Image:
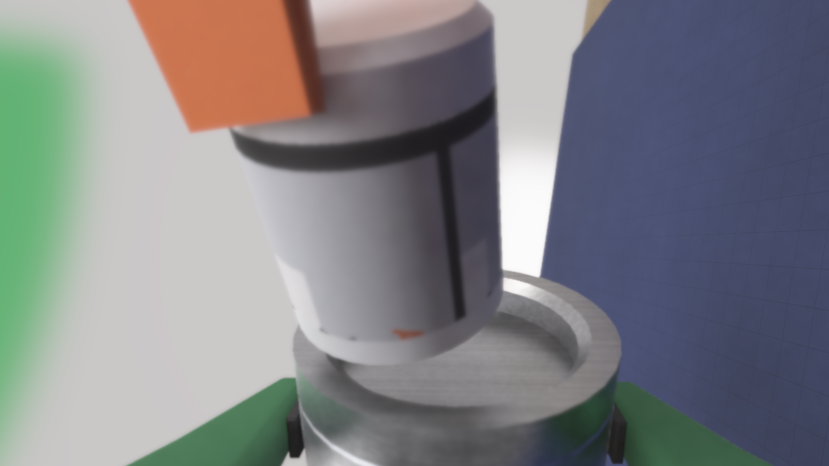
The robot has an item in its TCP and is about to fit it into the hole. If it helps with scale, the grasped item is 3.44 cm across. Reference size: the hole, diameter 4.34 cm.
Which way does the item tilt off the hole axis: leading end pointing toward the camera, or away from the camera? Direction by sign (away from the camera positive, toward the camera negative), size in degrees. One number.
+15
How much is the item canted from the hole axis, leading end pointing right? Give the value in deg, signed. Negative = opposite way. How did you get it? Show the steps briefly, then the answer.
Leading end at [401, 296]
30 mm back along its center line: [370, 127]
If it were straight, that would be at [395, 112]
The difference has a component of 21.7 px left
At about 7.08 px/mm, that's 21.7 / 7.08 = 3.1 mm
Its tail end leans asin(3.1 / 30) = 6° that way, so its leading end points right
Answer: +6
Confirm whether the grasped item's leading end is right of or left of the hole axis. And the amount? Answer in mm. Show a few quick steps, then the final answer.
Leading end at [401, 296], hole at [455, 324]
Gap along the axis ≈ 7.3 mm
Pushed straight in, it lands at [403, 333]
Its miss has a component of 52.7 px left
Scale that way ≈ 5.64 px/mm
Offset = 52.7 / 5.64 = 9.3 mm
Answer: left, 9.3 mm
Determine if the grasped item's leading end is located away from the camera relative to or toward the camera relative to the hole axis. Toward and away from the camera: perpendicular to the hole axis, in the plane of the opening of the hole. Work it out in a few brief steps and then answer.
Leading end at [401, 296], hole at [455, 324]
Gap along the axis ≈ 7.3 mm
Pushed straight in, it lands at [403, 333]
Its miss has a component of 8.8 px toward the camera
Scale that way ≈ 2.75 px/mm
Offset = 8.8 / 2.75 = 3.2 mm
Answer: toward
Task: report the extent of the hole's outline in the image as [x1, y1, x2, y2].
[334, 277, 578, 397]
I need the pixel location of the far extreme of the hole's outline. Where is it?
[450, 276]
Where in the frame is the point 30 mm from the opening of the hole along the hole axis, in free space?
[457, 157]
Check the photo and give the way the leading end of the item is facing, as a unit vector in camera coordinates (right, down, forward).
[0.10, 0.80, 0.59]
